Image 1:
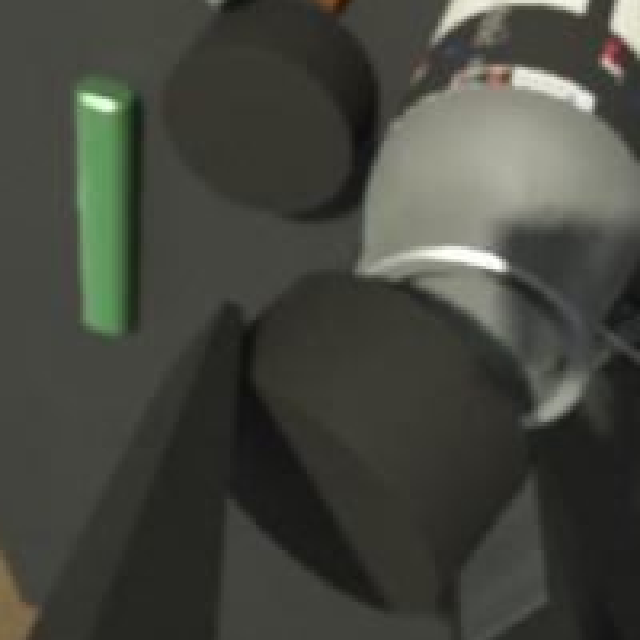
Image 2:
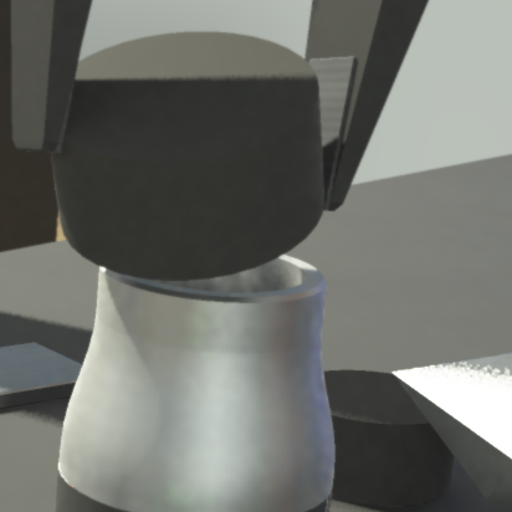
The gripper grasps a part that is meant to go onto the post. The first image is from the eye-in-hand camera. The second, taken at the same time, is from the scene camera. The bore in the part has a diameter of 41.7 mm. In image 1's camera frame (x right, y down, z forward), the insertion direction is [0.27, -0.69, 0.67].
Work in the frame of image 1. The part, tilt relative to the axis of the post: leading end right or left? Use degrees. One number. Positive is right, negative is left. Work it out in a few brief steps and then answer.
Leading end at (399, 392)
20 mm back along its center line: (316, 484)
If it were straight, that would be at (362, 498)
The difference has a component of 49.1 px left
At about 7.11 px/mm, that's 49.1 / 7.11 = 6.9 mm
Its back end leans asin(6.9 / 20) = 20° that way, so its leading end points right
Answer: 20

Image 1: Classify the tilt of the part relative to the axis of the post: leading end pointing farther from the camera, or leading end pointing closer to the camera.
closer
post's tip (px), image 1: (460, 351)
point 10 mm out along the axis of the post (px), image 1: (446, 398)
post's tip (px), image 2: (213, 267)
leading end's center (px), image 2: (192, 207)
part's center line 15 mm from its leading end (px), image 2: (185, 133)
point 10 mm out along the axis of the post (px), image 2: (218, 213)
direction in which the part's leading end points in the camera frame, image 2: [0.07, 0.83, 0.55]
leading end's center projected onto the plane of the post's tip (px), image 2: (187, 272)
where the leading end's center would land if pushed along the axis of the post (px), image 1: (418, 338)
